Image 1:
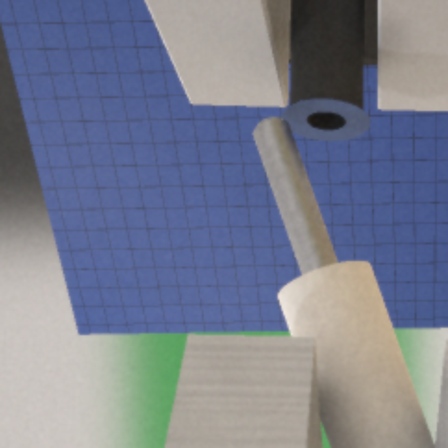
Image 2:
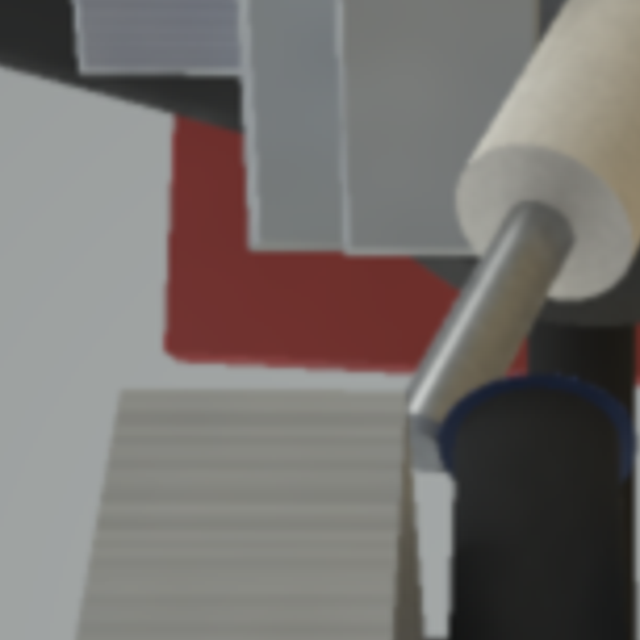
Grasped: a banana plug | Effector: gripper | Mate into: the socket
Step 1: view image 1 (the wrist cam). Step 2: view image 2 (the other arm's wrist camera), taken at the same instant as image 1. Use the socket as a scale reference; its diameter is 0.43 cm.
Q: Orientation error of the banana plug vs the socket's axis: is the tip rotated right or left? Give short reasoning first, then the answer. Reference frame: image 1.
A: Tip at [269, 124]
30 mm back along its center line: [362, 389]
If it were straight, that would be at [262, 405]
The difference has a component of 99.9 px right
At about 9.72 px/mm, that's 99.9 / 9.72 = 10.3 mm
Its rear end leans asin(10.3 / 30) = 20° that way, so its tip points left
Answer: left
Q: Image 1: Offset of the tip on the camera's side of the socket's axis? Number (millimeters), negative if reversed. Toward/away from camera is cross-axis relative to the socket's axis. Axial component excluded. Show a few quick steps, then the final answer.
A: Image 1: tip at [269, 124], socket at [326, 120]
Image 2: tip at [417, 451], socket at [537, 447]
Let g be the gap along the axis, d the offset away from image 1's camera, and s the offset to the right in image 1
s ≈ -6.1 mm
In image 1 it looks 0.7 mm out along the axis: 0.9 g + 0.44 d + 0.01 s = 0.7
In image 2 it looks -0.2 mm out along the axis: 0.72 g + 0.69 d + 0.07 s = -0.2
Solving: g = 1.4 mm, d = -1.1 mm
Answer: 1.1
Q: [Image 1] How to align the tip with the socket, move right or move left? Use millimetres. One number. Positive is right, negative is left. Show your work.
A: Tip at [269, 124], socket at [326, 120]
Gap along the axis ≈ 1.5 mm
Pushed straight in, it lands at [269, 110]
Its miss has a component of 57.1 px left
Scale that way ≈ 9.42 px/mm
Offset = 57.1 / 9.42 = 6.1 mm
Answer: 6.1
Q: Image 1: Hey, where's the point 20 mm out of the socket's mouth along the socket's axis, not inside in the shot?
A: [322, 302]
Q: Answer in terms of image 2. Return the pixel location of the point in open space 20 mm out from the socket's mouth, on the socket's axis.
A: [538, 176]
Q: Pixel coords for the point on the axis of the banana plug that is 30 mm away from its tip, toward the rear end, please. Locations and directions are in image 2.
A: [615, 95]
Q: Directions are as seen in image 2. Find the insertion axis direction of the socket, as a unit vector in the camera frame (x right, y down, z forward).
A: [0.01, 0.81, -0.59]
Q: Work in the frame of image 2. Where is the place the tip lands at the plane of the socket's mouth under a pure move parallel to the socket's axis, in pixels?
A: [416, 473]
